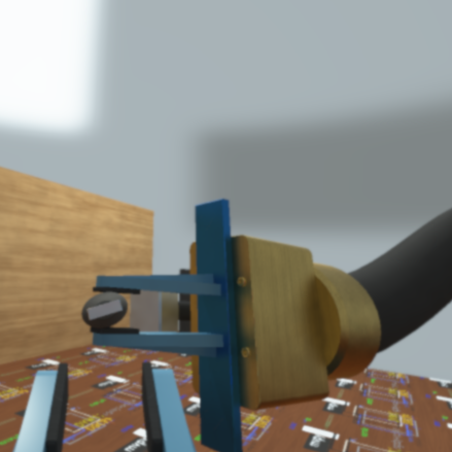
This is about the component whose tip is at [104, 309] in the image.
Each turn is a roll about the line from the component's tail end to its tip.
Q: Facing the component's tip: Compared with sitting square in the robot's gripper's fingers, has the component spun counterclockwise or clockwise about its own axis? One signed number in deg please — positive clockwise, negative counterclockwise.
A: -19
